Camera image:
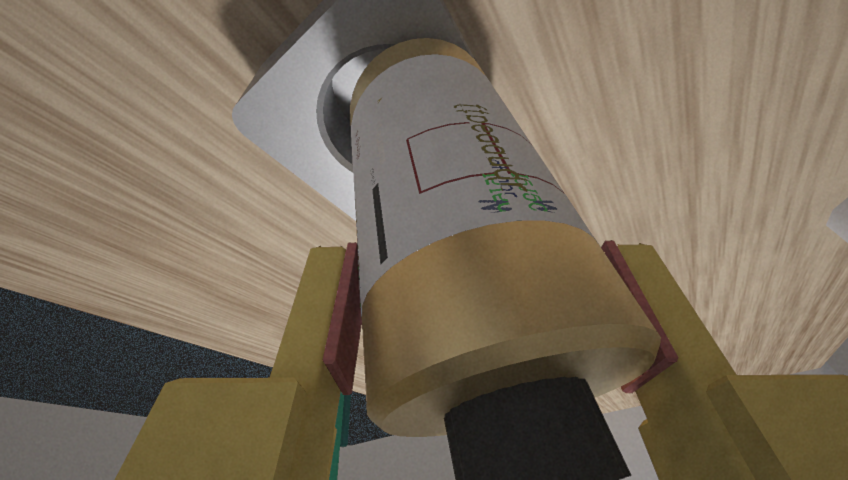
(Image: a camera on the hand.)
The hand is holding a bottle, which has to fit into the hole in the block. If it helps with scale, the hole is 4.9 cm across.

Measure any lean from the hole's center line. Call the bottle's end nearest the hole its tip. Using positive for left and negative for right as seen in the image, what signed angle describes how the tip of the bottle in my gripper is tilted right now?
5°

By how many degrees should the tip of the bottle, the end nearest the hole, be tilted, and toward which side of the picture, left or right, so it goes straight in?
5° to the right

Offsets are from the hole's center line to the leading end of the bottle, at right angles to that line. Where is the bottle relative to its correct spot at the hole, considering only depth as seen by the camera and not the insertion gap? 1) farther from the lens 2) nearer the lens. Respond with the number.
2

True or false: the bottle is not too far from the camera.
True

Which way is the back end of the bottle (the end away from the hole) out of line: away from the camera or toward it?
Away from the camera

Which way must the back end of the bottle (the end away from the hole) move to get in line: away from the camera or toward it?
Toward it

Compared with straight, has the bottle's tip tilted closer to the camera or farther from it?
Closer to the camera.

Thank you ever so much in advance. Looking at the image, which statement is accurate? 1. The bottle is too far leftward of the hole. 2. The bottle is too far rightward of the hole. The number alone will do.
2

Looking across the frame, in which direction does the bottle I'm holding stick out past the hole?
To the right.

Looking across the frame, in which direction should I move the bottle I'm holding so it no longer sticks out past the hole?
To the left.
